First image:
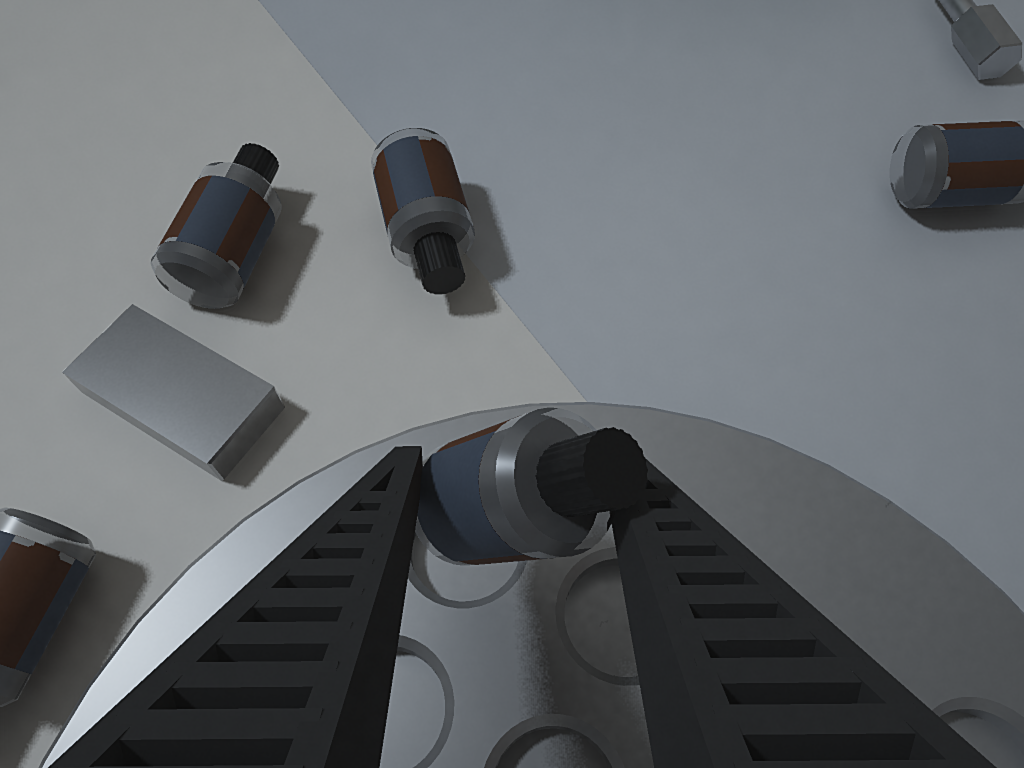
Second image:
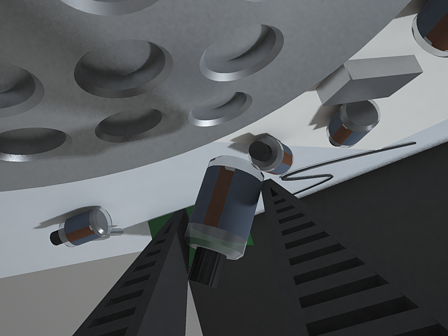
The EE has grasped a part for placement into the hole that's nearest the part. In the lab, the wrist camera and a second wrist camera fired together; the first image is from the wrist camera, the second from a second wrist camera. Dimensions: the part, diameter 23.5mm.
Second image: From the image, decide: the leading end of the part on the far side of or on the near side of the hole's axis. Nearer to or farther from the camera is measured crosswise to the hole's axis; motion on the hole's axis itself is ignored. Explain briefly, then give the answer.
The second image: leading end at (237, 166), hole at (220, 110)
The first image: leading end at (459, 503), hole at (464, 542)
Let g be the gap along the axis, d the offset away from the second image's camera, and s the offset to the right in the second image
s ≈ -0.6 mm
In the second image it looks 23.8 mm out along the axis: 0.91 g + 0.41 d = 23.8
In the first image it looks 7.4 mm out along the axis: 0.32 g + 0.91 d + 0.27 s = 7.4
Solving: g = 26.6 mm, d = -1.1 mm
Answer: near side
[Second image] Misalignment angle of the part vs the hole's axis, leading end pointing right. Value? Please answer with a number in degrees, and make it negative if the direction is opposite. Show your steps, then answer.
Leading end at (237, 166)
30 mm back along its center line: (216, 236)
If it were straight, that would be at (261, 237)
The difference has a component of 41.8 px left
At about 2.59 px/mm, that's 41.8 / 2.59 = 16.1 mm
Its tail end leans asin(16.1 / 30) = 32° that way, so its leading end points right
Answer: 32
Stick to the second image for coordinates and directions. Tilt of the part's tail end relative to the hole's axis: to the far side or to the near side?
near side
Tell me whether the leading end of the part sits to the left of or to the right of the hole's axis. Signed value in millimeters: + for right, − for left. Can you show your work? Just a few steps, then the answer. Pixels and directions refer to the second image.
Leading end at (237, 166), hole at (220, 110)
Gap along the axis ≈ 26.5 mm
Pushed straight in, it lands at (219, 110)
Its miss has a component of 1.3 px left
Scale that way ≈ 2.31 px/mm
Offset = 1.3 / 2.31 = 0.6 mm
Answer: -0.6
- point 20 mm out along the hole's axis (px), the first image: (459, 510)
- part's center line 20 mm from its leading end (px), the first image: (513, 491)
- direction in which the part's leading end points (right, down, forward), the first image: [-0.52, 0.23, 0.82]
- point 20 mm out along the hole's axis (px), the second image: (234, 152)
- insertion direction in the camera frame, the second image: [-0.29, -0.92, 0.26]
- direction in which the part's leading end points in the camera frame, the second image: [0.29, -0.90, 0.34]
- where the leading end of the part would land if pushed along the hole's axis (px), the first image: (466, 546)
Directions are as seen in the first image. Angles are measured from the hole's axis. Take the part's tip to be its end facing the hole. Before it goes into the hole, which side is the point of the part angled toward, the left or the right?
It's angled toward the left.
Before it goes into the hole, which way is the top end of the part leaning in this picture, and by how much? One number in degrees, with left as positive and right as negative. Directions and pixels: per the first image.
-28°
